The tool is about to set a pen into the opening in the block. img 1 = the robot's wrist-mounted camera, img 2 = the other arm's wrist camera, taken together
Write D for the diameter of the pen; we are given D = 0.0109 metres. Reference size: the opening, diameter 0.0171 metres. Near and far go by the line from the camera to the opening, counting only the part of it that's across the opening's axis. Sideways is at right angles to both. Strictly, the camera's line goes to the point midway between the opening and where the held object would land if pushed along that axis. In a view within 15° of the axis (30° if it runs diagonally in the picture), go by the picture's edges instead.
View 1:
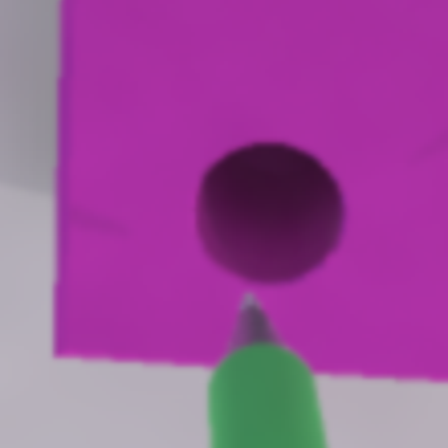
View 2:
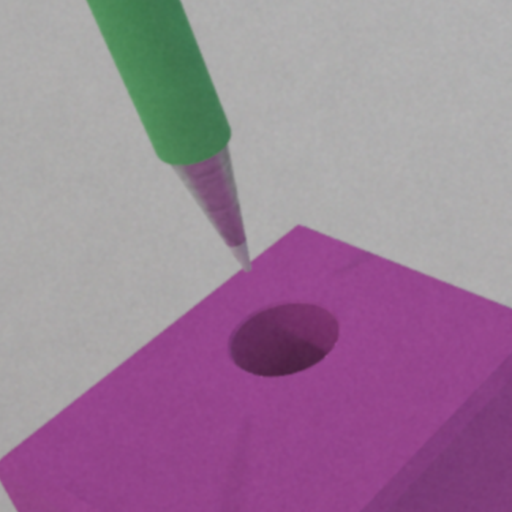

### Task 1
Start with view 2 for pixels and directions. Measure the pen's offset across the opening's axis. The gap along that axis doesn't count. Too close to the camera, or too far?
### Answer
Too far.
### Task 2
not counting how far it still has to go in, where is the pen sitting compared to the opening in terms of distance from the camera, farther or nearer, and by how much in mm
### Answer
farther, 6 mm
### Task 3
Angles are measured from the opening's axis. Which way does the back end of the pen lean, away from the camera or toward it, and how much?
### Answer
Toward the camera, 3.4 degrees.
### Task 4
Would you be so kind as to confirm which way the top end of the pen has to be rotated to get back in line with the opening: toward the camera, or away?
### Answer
Away
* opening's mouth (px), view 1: (268, 214)
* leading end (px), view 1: (249, 297)
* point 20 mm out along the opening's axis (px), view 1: (261, 278)
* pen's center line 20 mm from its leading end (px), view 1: (258, 371)
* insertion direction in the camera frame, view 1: [0.00, -0.37, 0.93]
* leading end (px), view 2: (248, 269)
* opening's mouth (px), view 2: (284, 336)
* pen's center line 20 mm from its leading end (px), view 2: (206, 171)
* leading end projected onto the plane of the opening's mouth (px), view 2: (263, 318)
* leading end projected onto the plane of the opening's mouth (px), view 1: (253, 263)
